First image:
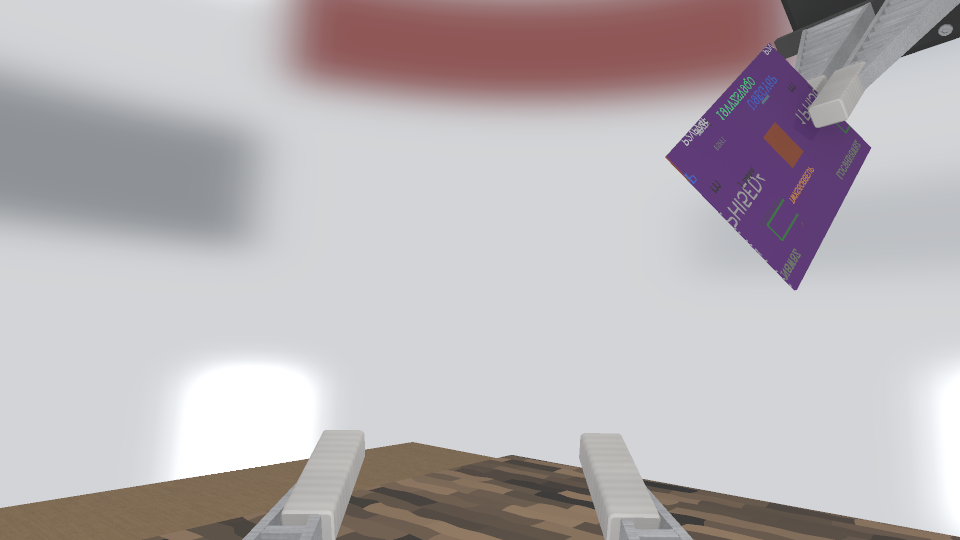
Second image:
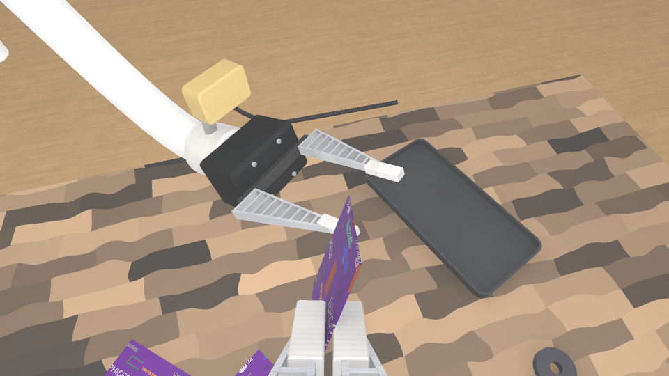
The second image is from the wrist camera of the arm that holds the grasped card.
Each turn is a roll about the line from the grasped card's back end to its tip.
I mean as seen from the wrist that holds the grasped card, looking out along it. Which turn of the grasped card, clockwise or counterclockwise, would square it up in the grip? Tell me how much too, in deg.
20 deg counterclockwise
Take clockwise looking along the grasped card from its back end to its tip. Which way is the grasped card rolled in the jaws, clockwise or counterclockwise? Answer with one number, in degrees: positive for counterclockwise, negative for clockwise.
-20
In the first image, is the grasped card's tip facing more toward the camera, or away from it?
Toward
